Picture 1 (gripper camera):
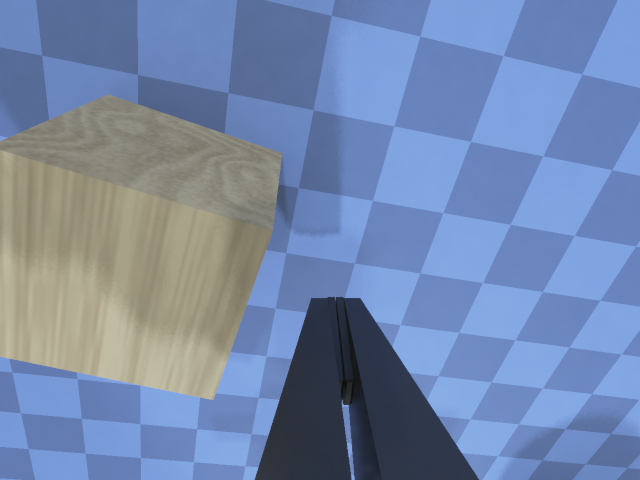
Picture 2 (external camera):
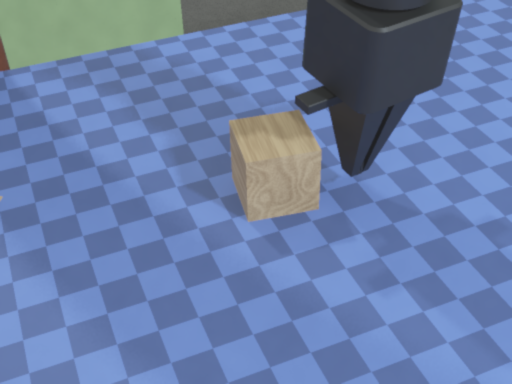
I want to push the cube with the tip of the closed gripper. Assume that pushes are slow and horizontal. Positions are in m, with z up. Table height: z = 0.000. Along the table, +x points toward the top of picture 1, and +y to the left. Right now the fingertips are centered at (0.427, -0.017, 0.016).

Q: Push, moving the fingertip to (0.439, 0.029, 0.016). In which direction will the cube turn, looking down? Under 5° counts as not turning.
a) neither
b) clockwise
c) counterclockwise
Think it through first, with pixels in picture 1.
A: The push goes from (334, 307) to (160, 274).
In picture 1, it goes mostly left.
The center of mass is at (158, 239). Projected to the push's height, it's at (165, 226).
The push's line passes below the center of mass.
Pushing left, below the center of mass, turns it clockwise.
Answer: b
